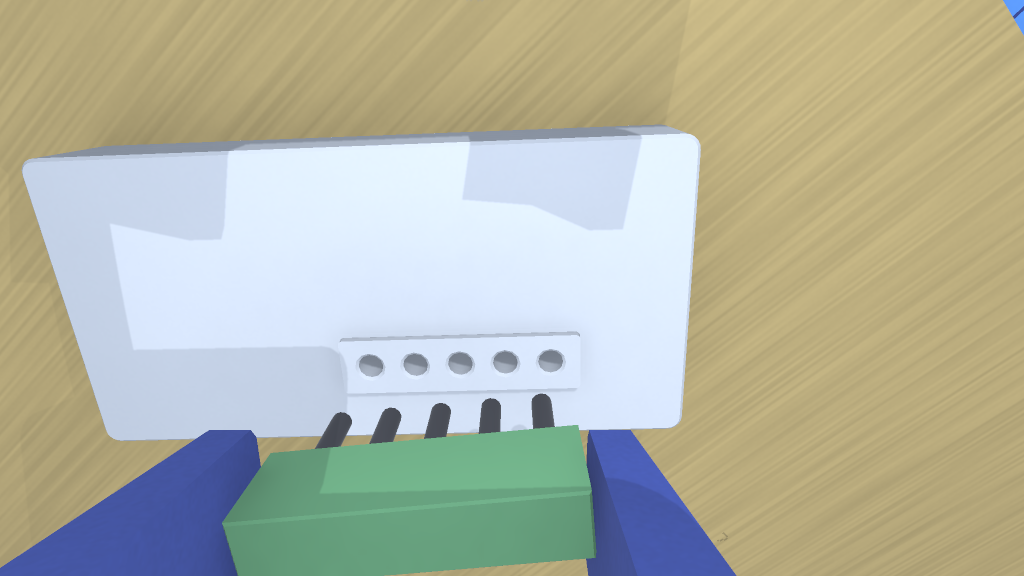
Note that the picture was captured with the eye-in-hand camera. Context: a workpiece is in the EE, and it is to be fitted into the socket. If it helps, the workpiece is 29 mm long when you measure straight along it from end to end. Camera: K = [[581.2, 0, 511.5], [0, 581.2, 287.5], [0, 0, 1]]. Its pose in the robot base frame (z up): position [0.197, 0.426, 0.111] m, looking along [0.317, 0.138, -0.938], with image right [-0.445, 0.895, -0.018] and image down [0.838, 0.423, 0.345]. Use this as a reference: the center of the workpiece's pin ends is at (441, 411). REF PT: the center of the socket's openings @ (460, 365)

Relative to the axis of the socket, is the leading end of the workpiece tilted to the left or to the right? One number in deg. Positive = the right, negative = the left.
0

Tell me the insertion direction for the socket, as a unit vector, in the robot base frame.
[0.00, 0.00, -1.00]

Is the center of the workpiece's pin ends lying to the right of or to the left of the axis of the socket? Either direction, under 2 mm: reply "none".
none

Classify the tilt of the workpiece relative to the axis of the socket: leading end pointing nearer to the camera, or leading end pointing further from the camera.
further

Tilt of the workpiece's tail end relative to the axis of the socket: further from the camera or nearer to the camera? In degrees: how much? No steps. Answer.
3 degrees nearer

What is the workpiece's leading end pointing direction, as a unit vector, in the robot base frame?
[0.05, 0.01, -1.00]

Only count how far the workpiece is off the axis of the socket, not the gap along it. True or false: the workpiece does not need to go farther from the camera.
True

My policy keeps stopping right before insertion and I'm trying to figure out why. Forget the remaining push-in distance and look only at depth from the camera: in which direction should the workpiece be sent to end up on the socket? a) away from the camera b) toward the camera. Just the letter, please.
b

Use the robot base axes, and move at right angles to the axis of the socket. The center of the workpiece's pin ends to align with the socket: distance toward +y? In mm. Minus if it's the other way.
0.7

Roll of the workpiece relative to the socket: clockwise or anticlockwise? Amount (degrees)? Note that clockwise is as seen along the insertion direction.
4 degrees anticlockwise

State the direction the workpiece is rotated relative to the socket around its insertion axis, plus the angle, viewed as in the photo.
counterclockwise, 4°

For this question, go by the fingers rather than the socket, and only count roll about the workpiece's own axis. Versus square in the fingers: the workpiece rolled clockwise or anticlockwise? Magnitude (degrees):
6 degrees anticlockwise

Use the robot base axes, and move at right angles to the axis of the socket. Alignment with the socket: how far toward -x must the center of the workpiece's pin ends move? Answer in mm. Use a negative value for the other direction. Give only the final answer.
2.8

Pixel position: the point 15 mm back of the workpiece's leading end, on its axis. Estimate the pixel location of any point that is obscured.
(428, 467)

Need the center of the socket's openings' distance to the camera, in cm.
10.4 cm

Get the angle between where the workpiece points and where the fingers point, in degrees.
0

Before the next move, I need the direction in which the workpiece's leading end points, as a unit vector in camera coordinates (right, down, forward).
[0.00, -0.30, 0.96]

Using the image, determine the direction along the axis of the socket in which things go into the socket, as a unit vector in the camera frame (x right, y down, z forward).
[0.02, -0.35, 0.94]

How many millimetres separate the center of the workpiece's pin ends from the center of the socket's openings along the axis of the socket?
11.7 mm

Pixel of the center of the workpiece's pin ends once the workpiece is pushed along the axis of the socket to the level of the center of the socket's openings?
(449, 376)

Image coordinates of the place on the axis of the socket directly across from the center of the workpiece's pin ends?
(452, 399)
